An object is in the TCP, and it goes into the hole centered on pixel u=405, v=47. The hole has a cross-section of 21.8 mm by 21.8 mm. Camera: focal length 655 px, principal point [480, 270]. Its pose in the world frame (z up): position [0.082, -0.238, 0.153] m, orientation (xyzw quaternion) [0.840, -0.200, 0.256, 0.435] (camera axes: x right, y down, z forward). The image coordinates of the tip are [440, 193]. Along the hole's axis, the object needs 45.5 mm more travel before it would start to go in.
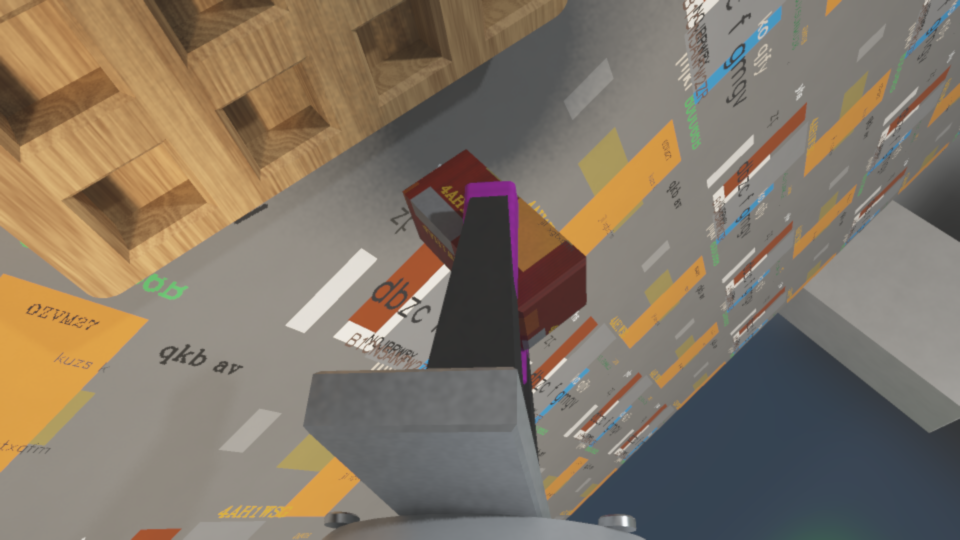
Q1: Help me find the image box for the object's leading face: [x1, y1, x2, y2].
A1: [404, 151, 472, 231]
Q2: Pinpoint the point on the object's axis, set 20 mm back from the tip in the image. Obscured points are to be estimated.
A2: [495, 247]
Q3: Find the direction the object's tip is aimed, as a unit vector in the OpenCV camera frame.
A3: [-0.60, -0.62, 0.50]
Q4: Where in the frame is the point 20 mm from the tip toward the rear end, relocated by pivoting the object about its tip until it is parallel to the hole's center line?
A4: [495, 247]
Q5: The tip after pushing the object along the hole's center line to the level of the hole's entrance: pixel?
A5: [338, 92]
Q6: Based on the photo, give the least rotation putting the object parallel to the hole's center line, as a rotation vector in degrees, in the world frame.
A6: [1, 0, 0]
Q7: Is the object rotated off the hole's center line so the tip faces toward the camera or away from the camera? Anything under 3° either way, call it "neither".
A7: neither
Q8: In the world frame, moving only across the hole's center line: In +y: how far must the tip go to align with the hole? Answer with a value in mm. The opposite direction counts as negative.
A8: 1.5
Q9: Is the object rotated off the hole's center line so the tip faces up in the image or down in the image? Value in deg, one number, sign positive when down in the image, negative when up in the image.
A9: 0
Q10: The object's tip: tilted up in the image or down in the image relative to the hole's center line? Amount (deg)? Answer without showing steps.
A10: 0°
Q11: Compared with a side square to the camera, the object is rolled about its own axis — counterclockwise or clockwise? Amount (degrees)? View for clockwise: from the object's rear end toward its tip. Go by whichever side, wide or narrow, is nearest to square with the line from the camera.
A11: 18° clockwise
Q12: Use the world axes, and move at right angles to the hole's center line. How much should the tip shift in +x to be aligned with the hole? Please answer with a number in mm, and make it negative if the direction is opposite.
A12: 21.6
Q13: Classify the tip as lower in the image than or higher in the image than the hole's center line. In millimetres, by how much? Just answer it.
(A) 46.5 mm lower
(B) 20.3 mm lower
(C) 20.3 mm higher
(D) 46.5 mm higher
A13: B
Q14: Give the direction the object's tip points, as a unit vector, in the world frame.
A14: [0.00, -0.01, -1.00]
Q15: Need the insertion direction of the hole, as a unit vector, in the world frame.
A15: [0.00, 0.00, -1.00]
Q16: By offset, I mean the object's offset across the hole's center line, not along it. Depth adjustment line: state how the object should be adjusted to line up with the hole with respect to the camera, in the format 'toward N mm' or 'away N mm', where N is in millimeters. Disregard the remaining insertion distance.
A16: away 7.7 mm
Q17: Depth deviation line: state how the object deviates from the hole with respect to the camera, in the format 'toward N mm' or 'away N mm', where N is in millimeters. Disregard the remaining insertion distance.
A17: toward 7.7 mm
